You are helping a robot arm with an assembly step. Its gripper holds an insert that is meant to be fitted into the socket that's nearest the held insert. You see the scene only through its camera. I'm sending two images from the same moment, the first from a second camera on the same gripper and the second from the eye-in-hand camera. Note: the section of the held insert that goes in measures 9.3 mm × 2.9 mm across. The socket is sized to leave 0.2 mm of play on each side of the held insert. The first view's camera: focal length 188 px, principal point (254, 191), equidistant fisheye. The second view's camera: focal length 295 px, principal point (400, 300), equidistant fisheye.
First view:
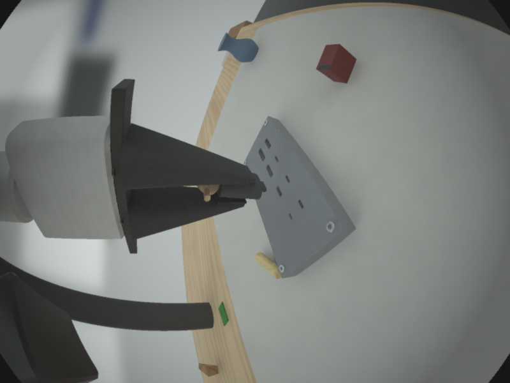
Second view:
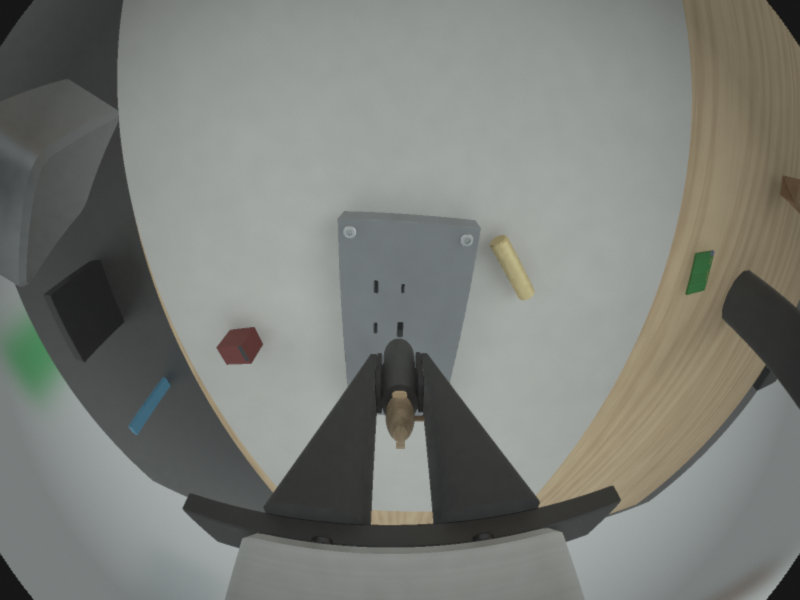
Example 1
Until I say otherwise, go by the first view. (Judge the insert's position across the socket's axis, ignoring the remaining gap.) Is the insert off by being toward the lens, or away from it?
Away from the lens, 1.8 mm.
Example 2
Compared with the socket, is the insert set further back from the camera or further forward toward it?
Further back
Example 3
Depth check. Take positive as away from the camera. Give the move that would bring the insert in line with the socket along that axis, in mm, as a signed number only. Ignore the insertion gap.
-1.8
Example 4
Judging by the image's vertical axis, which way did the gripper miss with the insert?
Up
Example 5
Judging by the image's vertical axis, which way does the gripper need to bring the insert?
Down
